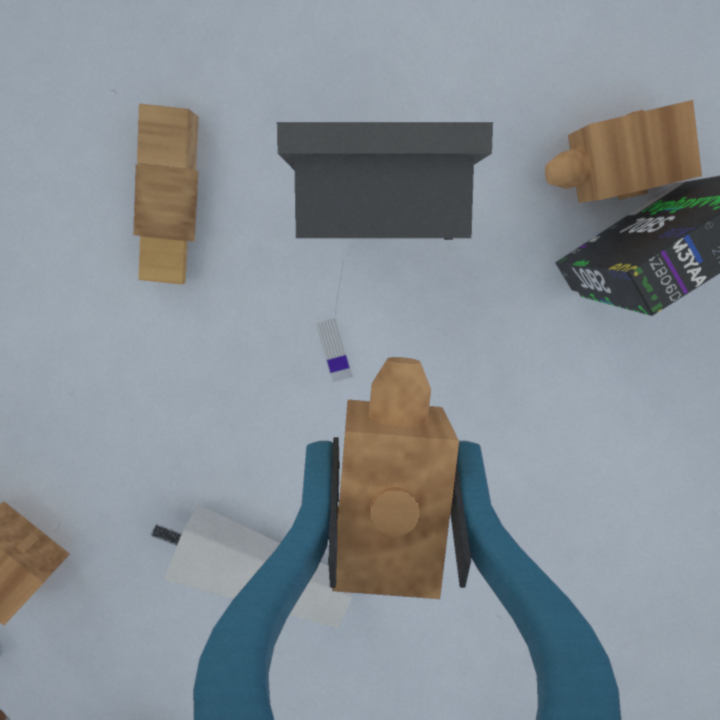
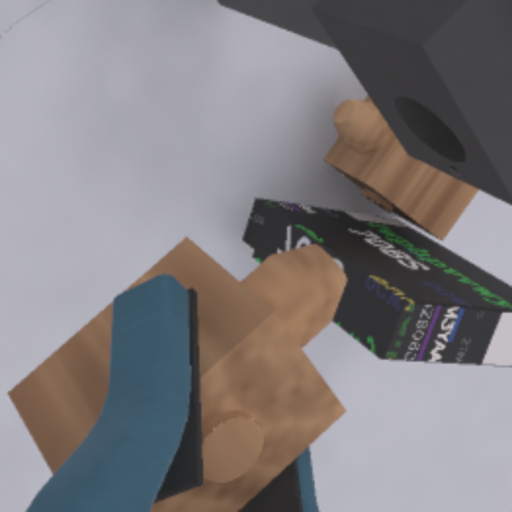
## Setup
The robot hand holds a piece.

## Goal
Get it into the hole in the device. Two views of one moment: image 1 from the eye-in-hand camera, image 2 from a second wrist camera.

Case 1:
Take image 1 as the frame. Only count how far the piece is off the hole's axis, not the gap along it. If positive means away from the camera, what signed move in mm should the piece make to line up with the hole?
+4.9 mm
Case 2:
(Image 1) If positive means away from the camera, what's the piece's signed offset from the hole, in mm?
-4.9 mm
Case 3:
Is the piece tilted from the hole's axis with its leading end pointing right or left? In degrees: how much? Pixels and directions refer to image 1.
right, 5 degrees
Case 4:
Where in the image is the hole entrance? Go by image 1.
(403, 238)
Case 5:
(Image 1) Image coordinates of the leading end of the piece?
(403, 360)
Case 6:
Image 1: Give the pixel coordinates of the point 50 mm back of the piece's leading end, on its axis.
(383, 563)
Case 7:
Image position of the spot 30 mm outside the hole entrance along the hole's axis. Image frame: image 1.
(401, 368)
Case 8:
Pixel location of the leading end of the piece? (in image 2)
(329, 262)
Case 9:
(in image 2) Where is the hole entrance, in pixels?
(429, 129)
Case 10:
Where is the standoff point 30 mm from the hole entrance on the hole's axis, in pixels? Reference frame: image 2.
(298, 262)
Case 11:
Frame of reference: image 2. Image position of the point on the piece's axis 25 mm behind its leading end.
(208, 371)
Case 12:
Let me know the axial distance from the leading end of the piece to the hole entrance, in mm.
27.0 mm
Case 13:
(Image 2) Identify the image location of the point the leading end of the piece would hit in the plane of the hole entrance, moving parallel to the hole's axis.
(451, 139)
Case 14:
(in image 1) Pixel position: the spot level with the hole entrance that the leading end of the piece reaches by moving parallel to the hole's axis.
(405, 238)
